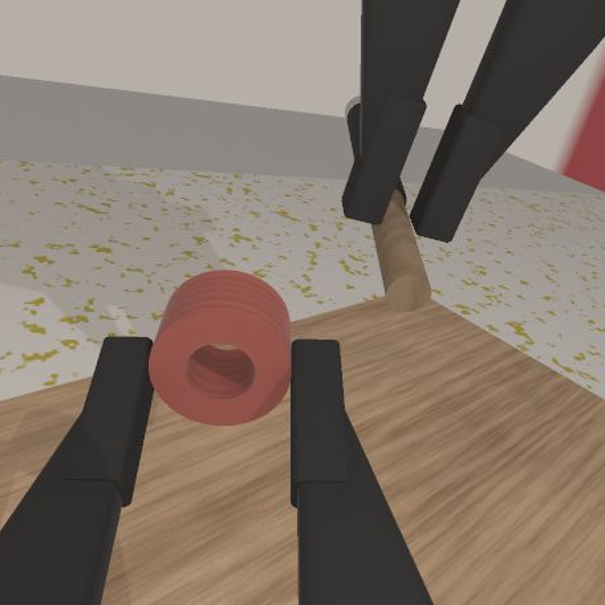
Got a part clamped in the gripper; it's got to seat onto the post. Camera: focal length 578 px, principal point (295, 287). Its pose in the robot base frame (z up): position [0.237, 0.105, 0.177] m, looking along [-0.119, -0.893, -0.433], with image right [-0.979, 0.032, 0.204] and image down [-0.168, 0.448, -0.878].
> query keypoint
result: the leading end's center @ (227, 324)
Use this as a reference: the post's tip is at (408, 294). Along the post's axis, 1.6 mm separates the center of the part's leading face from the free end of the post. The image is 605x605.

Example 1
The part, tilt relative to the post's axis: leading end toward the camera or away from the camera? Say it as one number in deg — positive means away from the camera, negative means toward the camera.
+7

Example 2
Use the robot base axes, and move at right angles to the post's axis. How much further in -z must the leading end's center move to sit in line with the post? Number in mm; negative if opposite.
-12.8

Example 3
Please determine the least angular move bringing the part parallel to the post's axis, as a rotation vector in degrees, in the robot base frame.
[-7, 0, 0]

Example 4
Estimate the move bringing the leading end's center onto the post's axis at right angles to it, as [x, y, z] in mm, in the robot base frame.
[-32.1, 2.2, 12.8]

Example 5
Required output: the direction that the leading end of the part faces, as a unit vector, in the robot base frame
[0.00, -1.00, 0.05]

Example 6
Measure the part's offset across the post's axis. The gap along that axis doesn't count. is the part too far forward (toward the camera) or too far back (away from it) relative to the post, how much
too far back, 4.2 mm

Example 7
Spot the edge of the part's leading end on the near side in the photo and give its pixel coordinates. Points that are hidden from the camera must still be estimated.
(219, 269)

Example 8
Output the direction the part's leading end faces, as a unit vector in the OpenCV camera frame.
[-0.02, -0.49, 0.87]

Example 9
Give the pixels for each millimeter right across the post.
5.4

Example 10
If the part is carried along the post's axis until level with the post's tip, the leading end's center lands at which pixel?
(228, 319)

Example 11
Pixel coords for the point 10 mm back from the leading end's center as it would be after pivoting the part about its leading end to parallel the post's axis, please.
(222, 361)

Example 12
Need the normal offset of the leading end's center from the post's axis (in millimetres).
34.6 mm
